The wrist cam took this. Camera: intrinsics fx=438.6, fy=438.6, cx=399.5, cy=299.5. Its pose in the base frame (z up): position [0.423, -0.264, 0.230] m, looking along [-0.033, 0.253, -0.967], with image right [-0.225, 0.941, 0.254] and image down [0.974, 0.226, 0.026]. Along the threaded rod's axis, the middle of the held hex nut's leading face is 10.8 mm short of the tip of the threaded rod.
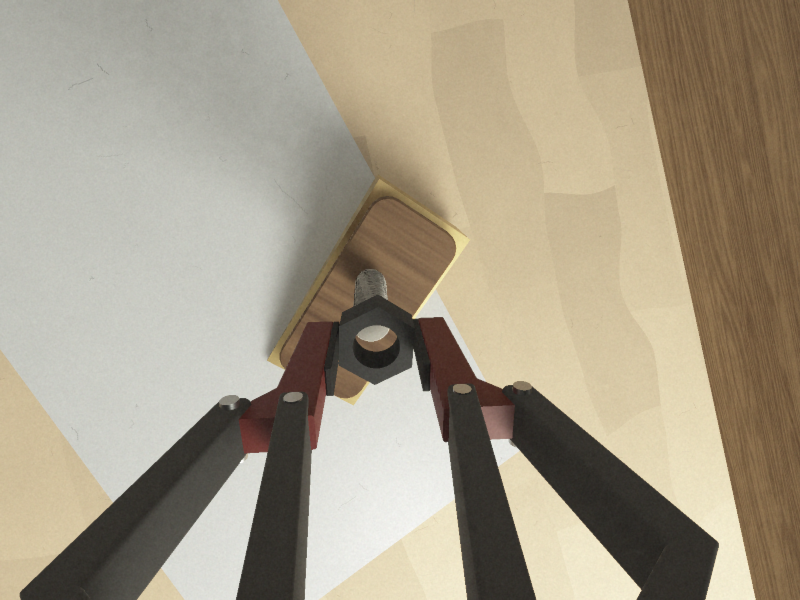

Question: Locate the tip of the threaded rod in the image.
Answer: (371, 324)

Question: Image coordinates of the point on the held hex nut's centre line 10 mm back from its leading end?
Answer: (376, 342)

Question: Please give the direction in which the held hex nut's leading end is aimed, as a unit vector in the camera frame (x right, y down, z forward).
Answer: [-0.06, -0.33, 0.94]

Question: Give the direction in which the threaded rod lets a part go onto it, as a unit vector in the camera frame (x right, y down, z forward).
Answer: [-0.07, -0.33, 0.94]

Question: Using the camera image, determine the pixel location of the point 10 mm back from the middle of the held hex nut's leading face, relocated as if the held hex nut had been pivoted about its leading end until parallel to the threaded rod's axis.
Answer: (376, 342)

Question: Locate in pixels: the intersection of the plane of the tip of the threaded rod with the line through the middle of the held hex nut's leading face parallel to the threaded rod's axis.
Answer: (375, 320)

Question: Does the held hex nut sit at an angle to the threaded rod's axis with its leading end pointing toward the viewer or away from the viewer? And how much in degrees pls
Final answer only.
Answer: 0°

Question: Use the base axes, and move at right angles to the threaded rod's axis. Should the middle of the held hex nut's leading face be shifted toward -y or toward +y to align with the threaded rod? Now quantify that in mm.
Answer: 1.4 mm -y

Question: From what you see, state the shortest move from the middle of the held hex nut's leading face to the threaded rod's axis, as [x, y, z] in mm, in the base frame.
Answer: [1.7, -1.4, -0.8]

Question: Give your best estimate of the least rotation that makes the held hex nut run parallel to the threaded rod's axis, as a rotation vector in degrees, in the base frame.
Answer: [-1, 0, 0]

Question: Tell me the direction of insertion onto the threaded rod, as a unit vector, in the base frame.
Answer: [-0.34, 0.10, -0.94]
